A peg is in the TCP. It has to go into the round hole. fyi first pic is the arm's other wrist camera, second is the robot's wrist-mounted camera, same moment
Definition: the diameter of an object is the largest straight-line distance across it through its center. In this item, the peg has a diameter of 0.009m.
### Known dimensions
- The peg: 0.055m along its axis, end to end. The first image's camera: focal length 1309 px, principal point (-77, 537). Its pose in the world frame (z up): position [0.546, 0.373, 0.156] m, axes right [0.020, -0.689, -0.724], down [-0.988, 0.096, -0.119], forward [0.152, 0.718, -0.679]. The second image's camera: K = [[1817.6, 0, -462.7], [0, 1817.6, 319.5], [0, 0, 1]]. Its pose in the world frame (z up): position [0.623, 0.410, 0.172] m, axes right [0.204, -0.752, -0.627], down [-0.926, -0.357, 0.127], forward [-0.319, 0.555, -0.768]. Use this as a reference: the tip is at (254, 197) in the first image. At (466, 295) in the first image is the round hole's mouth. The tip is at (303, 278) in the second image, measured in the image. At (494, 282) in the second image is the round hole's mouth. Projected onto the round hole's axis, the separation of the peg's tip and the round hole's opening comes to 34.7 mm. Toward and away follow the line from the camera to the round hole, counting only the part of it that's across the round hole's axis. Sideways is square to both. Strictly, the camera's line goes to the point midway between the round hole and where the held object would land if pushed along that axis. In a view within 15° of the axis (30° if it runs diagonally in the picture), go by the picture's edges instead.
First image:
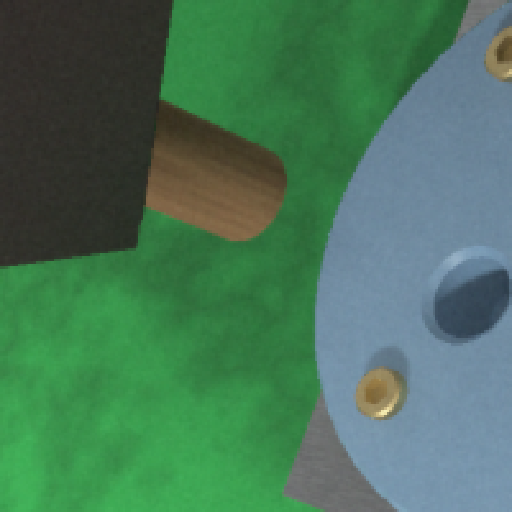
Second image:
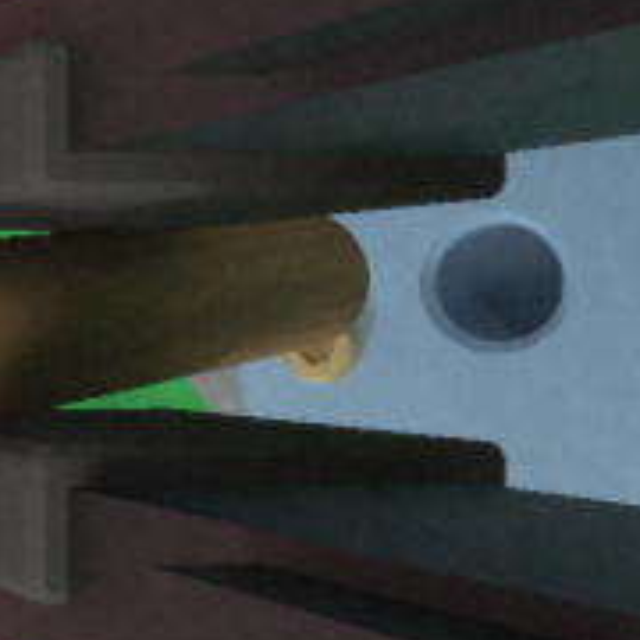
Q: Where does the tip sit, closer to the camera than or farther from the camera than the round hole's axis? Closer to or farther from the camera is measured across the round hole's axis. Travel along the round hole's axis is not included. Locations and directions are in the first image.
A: farther
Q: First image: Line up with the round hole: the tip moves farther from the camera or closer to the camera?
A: closer
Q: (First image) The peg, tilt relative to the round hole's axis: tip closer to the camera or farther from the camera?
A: farther
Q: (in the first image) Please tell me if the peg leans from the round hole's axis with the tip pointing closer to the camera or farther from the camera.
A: farther
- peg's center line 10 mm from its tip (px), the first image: (185, 167)
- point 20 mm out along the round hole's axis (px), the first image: (358, 242)
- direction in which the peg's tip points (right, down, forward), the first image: [0.79, 0.12, 0.60]
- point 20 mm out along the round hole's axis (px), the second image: (403, 288)
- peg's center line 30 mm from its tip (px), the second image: (78, 314)
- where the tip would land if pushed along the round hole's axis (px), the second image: (478, 270)
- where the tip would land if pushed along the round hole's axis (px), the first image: (454, 293)
